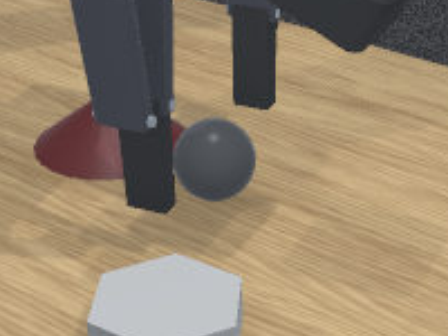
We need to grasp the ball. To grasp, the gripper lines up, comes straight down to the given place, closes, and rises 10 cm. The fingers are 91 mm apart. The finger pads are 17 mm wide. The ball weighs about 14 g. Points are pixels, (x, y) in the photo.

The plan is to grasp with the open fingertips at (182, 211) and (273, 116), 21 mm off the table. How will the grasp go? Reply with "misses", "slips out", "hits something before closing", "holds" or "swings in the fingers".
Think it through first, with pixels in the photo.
Way in: clear.
The fingers overlap it by 15 mm from their tips.
Width at the pads: 34 mm
Once gripped, the pads press on it about 10° from head-on.
Weight: about 14 g
Center of mass: (214, 159), 9 mm horizontally from the middle of where it's gripped
The pads can hold that.
Answer: holds
